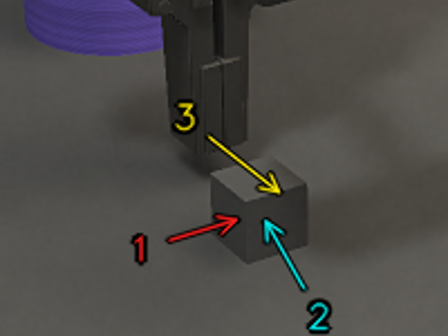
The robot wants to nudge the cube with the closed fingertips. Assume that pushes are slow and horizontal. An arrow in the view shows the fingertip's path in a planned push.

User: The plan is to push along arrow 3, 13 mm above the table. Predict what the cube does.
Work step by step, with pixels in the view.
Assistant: The push goes from (208, 136) to (278, 191).
In the view, it goes mostly right.
The center of mass is at (259, 209).
The push's line passes above the center of mass.
Pushing right, above the center of mass, turns it clockwise.
Answer: It slides, and turns clockwise by about 30° (seen from above).
